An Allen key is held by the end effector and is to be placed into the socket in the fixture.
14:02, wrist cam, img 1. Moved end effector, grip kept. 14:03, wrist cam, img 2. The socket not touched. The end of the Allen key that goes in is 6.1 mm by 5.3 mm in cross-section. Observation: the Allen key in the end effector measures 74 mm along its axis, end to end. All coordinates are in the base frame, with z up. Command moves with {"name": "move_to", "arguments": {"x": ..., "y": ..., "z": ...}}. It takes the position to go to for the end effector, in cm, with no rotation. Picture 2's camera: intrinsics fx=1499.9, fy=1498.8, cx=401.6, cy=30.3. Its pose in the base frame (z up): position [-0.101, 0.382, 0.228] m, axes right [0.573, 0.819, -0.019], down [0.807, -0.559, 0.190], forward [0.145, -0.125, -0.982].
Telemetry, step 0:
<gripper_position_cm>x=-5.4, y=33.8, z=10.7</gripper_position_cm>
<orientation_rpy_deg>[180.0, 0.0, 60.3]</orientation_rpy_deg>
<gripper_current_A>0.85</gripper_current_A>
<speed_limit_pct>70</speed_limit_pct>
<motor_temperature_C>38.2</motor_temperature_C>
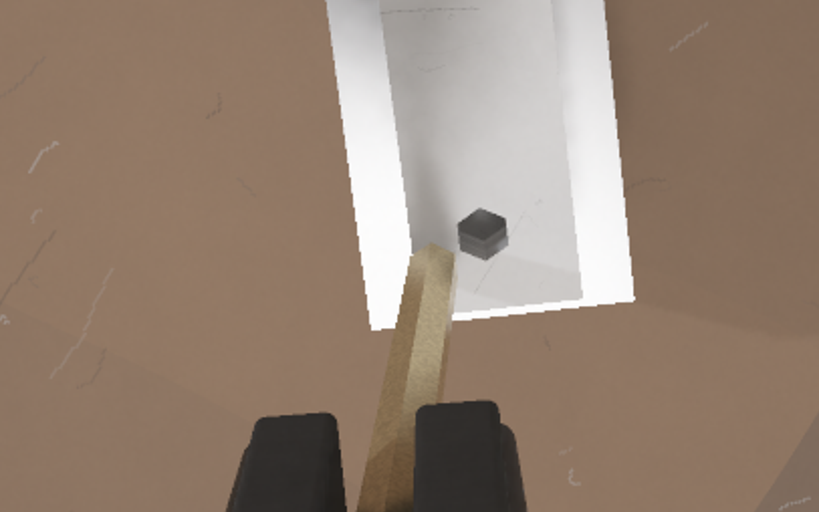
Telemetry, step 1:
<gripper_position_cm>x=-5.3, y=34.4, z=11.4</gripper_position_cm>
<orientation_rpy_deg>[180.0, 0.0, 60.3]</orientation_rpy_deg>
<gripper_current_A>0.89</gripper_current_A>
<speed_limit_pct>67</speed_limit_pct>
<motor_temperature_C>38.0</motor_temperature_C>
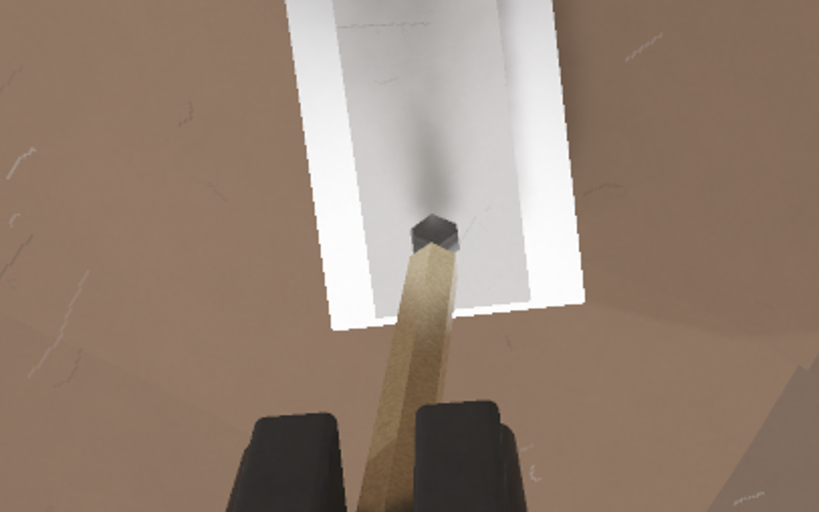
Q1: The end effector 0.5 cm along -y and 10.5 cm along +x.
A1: {"name": "move_to", "arguments": {"x": 5.2, "y": 33.9, "z": 11.4}}

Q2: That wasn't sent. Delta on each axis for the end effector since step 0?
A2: x=0.1, y=0.6, z=0.7

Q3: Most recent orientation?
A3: [180.0, 0.0, 60.3]
